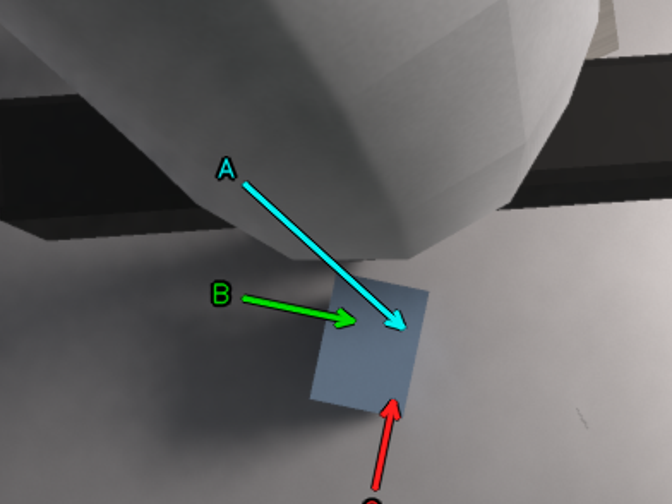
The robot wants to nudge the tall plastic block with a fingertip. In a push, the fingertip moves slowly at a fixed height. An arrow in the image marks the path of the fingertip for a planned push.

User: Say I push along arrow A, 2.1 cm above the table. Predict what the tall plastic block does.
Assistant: It slides, and turns clockwise by about 50° (seen from above).
